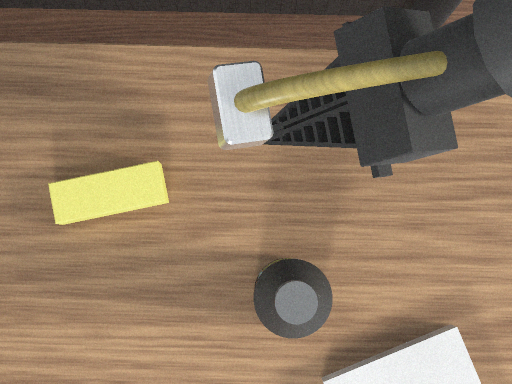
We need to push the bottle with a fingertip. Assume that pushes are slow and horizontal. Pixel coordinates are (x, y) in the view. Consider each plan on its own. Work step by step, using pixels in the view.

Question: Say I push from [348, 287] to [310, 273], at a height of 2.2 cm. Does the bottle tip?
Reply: Center of mass: [290, 295]
The push is 2.2 cm up, and the edge of the base is 2.8 cm past the center of mass.
Tipping takes table friction over about 1.3, and most tables have less.
Answer: No.

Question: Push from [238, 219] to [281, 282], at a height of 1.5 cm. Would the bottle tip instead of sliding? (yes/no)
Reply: Center of mass: [290, 295]
The push is 1.5 cm up, and the edge of the base is 2.8 cm past the center of mass.
Tipping takes table friction over about 1.9, and most tables have less.
Answer: no
